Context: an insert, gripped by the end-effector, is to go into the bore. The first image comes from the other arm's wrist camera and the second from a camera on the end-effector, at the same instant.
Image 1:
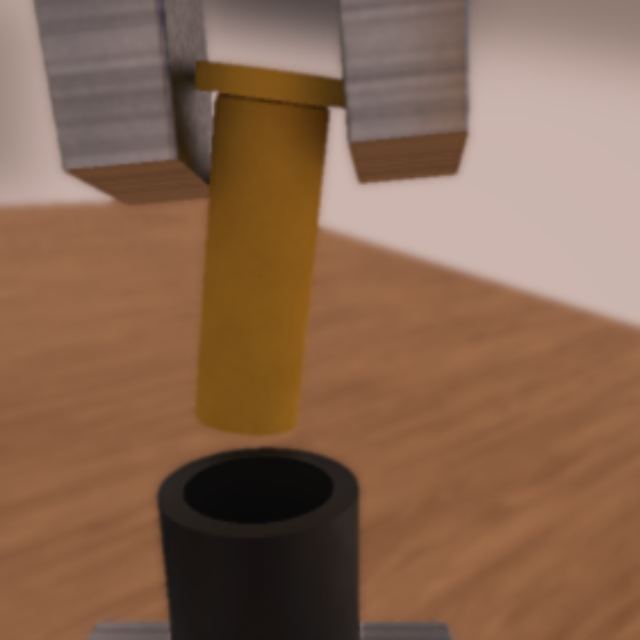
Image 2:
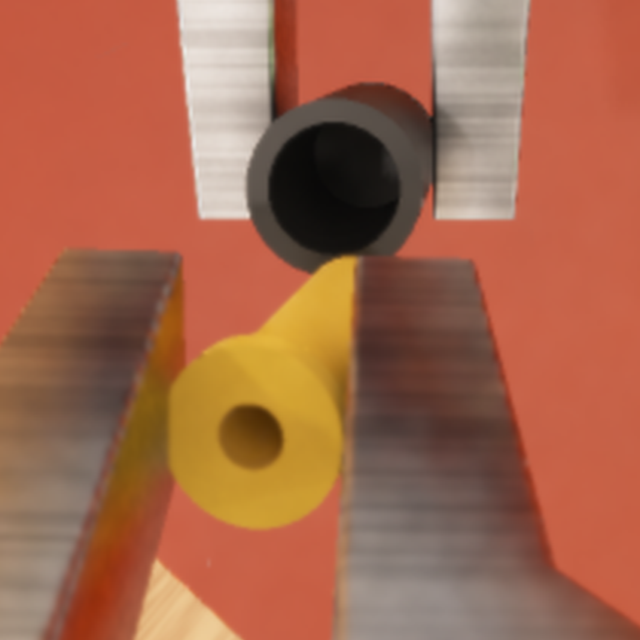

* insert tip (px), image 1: (246, 417)
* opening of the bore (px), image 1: (258, 487)
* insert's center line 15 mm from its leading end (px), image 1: (261, 240)
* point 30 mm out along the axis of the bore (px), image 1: (237, 59)
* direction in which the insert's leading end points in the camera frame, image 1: [-0.12, 0.92, 0.36]
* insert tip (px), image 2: (354, 307)
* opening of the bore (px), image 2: (333, 188)
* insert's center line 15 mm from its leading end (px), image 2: (305, 368)
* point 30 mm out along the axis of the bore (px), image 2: (270, 252)
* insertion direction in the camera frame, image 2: [0.06, -0.01, 1.00]
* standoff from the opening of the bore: 2 mm
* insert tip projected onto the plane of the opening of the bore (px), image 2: (356, 303)
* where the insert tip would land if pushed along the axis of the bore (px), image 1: (247, 436)

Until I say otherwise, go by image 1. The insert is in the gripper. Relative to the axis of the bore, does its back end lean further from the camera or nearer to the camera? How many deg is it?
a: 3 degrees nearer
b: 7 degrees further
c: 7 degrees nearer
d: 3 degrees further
d

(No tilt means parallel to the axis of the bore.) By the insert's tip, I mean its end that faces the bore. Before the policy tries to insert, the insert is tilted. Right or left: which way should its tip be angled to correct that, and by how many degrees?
Right, 8 degrees

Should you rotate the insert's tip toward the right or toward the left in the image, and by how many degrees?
Toward the right, 8°

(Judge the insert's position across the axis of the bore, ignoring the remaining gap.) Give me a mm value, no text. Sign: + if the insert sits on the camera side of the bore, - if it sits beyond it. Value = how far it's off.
-10

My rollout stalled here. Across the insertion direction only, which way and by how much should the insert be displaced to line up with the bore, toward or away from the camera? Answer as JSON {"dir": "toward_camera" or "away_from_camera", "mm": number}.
{"dir": "toward_camera", "mm": 10}
